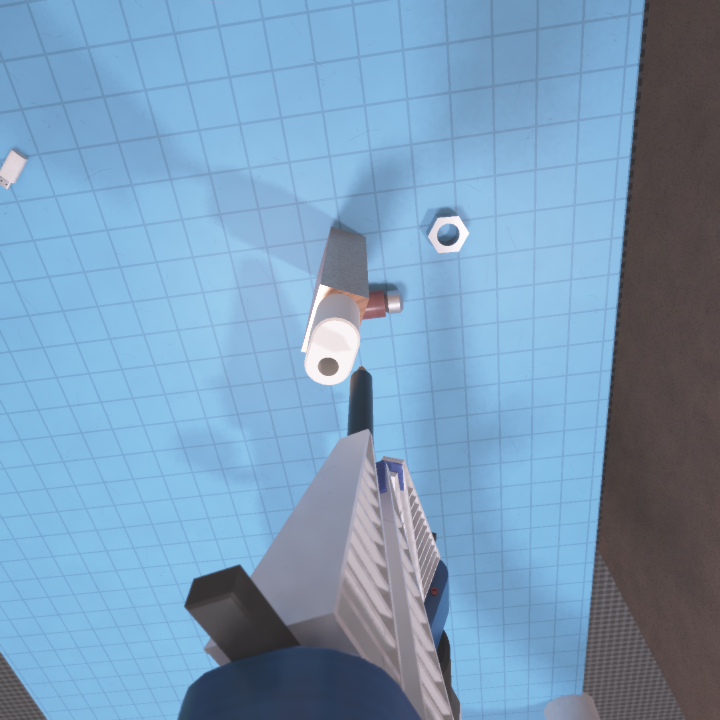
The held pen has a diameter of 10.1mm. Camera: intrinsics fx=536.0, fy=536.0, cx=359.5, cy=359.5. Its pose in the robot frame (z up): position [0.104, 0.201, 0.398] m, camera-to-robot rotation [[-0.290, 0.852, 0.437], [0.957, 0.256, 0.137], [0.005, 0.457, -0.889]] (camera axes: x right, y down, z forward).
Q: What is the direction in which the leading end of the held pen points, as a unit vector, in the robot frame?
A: [-0.01, 0.01, -1.00]
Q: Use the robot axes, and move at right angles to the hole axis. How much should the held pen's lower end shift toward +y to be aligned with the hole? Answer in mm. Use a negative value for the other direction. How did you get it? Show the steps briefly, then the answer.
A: Move to the right ≈ -16.1 mm, along [-0.24, 0.97, 0.00]
Move further from the camera ≈ 7.2 mm, along [0.97, 0.24, 0.00]
y: -16.1 × 0.97 + 7.2 × 0.24 = -13.9 mm
So: -13.9
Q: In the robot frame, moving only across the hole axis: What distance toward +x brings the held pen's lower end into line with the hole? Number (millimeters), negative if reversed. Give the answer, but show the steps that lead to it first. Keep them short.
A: Move to the right ≈ -16.1 mm, along [-0.24, 0.97, 0.00]
Move further from the camera ≈ 7.2 mm, along [0.97, 0.24, 0.00]
x: -16.1 × -0.24 + 7.2 × 0.97 = 10.8 mm
So: 10.8
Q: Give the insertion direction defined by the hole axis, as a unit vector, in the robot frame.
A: [0.00, 0.00, -1.00]
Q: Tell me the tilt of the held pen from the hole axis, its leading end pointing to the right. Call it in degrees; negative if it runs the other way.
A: 1
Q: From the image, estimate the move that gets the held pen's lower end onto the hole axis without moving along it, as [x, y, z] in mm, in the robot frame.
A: [10.9, -13.9, 0.0]
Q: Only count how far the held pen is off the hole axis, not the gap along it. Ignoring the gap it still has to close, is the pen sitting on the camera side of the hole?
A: Yes
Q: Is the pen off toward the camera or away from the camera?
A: toward the camera
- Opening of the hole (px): (328, 366)
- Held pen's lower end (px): (361, 365)
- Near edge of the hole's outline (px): (328, 357)
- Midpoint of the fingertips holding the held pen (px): (364, 453)
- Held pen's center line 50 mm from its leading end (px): (360, 426)
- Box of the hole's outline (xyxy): [317, 357, 338, 376]
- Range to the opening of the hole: 26.6 cm
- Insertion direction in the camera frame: [0.00, -0.46, 0.89]
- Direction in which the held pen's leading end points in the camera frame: [0.01, -0.46, 0.89]
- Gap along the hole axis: 10.9 mm
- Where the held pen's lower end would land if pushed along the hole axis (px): (361, 355)
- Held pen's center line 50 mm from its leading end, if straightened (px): (362, 425)
